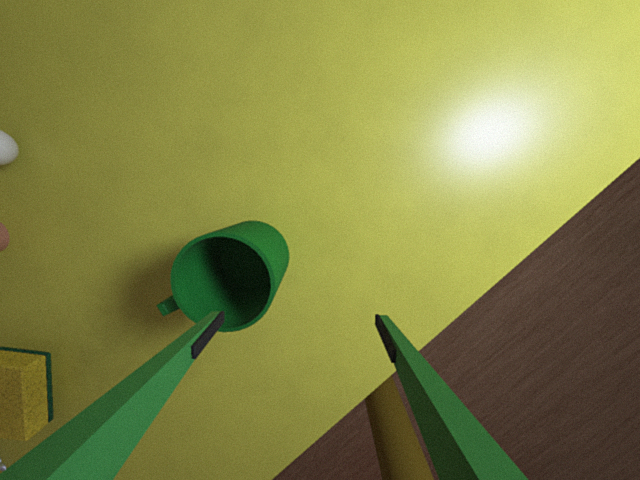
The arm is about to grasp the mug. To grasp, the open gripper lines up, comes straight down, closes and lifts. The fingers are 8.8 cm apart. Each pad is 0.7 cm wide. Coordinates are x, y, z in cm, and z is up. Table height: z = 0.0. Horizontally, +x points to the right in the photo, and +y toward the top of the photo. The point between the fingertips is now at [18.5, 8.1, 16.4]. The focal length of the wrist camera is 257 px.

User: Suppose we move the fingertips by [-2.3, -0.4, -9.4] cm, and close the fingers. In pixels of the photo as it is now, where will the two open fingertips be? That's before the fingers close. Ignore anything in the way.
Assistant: [236, 274] and [329, 276]

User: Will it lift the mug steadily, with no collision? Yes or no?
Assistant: Yes

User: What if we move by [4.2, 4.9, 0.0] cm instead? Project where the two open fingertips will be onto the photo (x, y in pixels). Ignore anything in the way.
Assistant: [295, 232] and [453, 235]

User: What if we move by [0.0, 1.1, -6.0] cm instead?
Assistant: [250, 268] and [359, 271]

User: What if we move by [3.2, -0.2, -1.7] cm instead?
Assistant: [282, 306] and [417, 309]

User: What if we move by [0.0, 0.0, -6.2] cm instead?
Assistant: [252, 281] and [358, 283]
